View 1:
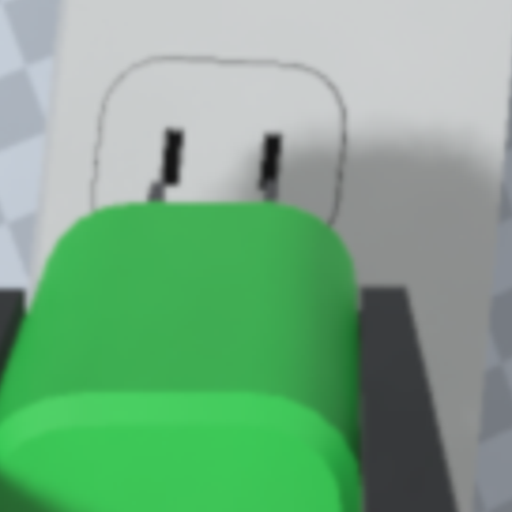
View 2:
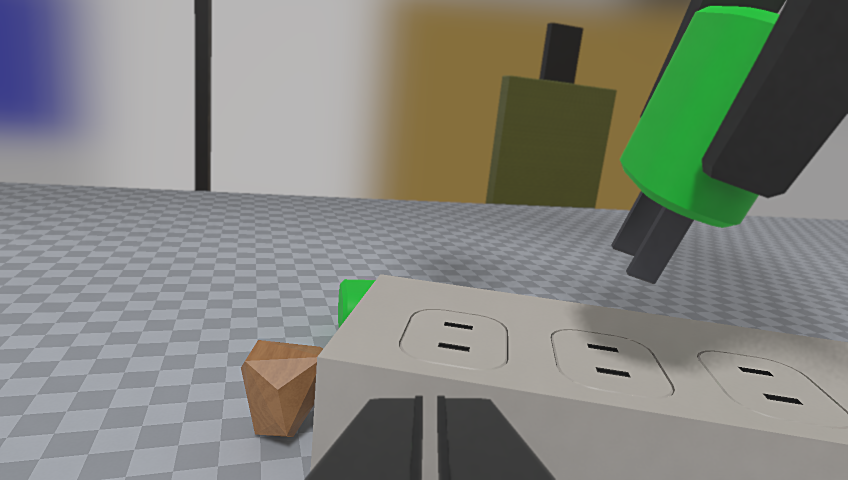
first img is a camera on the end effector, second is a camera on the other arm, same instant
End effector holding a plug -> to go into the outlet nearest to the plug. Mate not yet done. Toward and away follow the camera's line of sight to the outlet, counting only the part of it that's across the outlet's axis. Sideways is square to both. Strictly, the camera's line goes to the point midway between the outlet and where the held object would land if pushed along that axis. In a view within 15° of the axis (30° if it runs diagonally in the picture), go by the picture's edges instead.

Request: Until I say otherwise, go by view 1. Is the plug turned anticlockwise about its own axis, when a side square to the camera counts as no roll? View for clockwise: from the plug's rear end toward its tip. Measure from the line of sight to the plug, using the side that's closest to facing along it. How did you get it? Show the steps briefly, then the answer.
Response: Across its tip, its midline runs from (151, 205) to (278, 205)
Square to the camera, that would run from (152, 197) to (278, 214)
So it's rolled about 9° anticlockwise
Answer: Yes
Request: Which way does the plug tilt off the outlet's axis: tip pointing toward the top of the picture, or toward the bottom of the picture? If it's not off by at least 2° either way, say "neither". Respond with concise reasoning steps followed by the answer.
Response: Tip at (215, 205)
50 mm back along its center line: (166, 503)
If it were straight, that would be at (283, 359)
The difference has a component of 144.5 px toward the bottom of the picture
At about 12.55 px/mm, that's 144.5 / 12.55 = 11.5 mm
Its rear end leans asin(11.5 / 50) = 13° that way, so its tip points toward the top of the picture
Answer: Up
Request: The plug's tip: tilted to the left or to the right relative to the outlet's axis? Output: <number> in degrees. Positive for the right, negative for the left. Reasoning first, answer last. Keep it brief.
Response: Tip at (215, 205)
50 mm back along its center line: (166, 503)
If it were straight, that would be at (283, 359)
The difference has a component of 113.7 px to the left
At about 12.45 px/mm, that's 113.7 / 12.45 = 9.1 mm
Its rear end leans asin(9.1 / 50) = 10° that way, so its tip points to the right
Answer: 10
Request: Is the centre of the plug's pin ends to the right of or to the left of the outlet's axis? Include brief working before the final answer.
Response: Tip at (215, 205), outlet at (221, 159)
Gap along the axis ≈ 24.8 mm
Pushed straight in, it lands at (193, 157)
Its miss has a component of 27.9 px to the left
Scale that way ≈ 7.84 px/mm
Offset = 27.9 / 7.84 = 3.6 mm
Answer: Left
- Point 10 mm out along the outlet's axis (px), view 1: (231, 177)
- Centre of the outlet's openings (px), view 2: (607, 359)
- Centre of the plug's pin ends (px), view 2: (631, 264)
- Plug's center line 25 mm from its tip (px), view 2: (690, 161)
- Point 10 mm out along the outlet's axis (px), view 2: (615, 320)
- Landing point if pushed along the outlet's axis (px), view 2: (610, 366)
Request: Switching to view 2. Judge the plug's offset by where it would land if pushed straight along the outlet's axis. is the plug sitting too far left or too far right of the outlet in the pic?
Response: too far right
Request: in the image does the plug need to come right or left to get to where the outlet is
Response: left
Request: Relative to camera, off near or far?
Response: Near
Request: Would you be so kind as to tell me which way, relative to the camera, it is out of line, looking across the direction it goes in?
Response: Toward the camera
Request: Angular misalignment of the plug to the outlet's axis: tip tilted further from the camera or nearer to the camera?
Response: Further
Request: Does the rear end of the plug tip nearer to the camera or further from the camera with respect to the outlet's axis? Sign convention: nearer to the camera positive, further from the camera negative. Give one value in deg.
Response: 5
